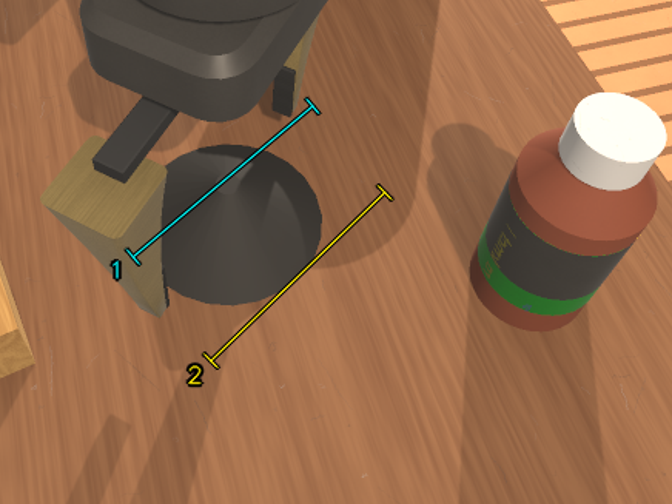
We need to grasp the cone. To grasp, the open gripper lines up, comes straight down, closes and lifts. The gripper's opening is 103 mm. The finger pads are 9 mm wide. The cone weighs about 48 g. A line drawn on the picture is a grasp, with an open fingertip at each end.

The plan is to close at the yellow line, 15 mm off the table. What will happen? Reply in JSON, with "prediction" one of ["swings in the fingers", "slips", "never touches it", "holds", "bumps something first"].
{"prediction": "never touches it"}
